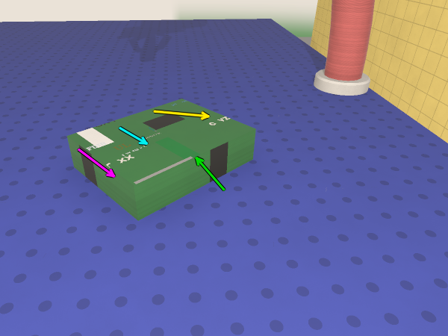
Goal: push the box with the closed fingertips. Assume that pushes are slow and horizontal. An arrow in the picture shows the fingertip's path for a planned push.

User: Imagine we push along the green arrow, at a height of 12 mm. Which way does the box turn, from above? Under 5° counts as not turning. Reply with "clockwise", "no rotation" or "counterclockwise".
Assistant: counterclockwise
